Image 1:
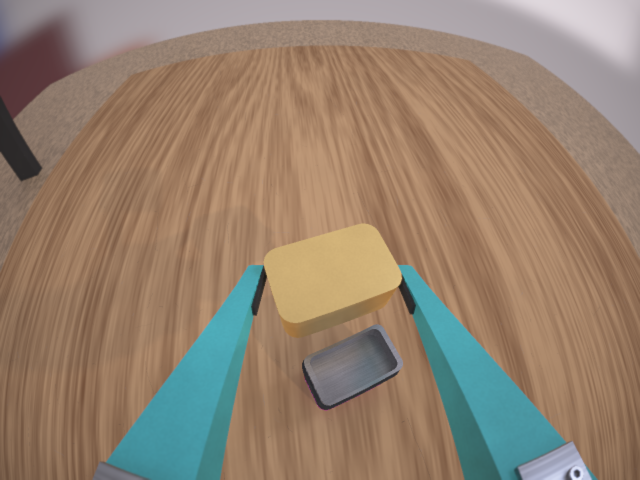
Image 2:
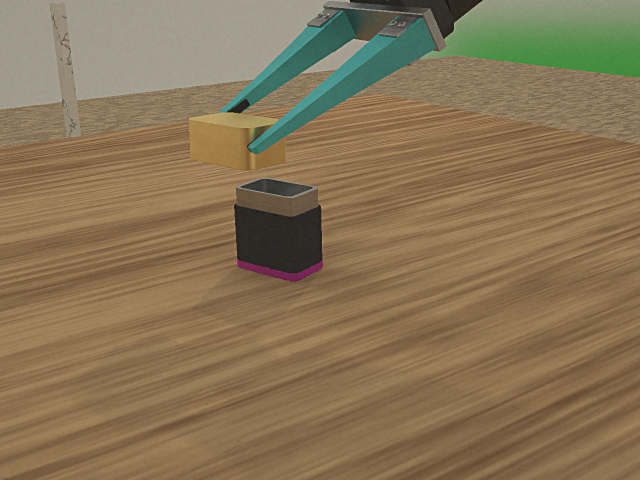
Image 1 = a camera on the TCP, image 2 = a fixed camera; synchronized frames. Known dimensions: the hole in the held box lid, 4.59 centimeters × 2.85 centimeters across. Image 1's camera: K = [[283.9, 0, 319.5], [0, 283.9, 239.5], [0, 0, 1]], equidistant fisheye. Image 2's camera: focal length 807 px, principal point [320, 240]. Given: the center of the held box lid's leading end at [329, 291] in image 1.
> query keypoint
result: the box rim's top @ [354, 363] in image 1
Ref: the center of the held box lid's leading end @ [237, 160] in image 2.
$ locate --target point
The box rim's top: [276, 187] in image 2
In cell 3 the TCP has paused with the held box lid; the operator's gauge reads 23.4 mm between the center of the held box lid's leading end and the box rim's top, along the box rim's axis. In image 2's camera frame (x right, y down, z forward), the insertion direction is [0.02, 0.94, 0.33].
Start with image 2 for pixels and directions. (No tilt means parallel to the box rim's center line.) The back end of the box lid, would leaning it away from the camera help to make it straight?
No
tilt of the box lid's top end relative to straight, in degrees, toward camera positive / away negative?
-2°
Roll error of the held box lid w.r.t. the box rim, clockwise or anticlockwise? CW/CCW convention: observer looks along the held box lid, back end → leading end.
clockwise
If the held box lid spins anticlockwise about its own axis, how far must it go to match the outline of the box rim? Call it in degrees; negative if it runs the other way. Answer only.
5
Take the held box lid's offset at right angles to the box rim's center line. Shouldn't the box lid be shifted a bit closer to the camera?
No
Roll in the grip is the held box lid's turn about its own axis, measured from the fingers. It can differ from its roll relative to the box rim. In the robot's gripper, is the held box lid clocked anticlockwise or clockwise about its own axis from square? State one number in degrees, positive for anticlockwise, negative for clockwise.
20
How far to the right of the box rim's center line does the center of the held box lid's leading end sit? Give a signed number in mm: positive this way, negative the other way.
-21
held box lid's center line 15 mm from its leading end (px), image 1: [331, 277]
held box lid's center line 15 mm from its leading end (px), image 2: [236, 133]
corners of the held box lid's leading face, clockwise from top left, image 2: [185, 158], [228, 149], [290, 161], [248, 171]
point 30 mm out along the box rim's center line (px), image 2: [274, 137]
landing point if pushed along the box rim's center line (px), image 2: [240, 200]
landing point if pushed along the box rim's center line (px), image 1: [327, 309]
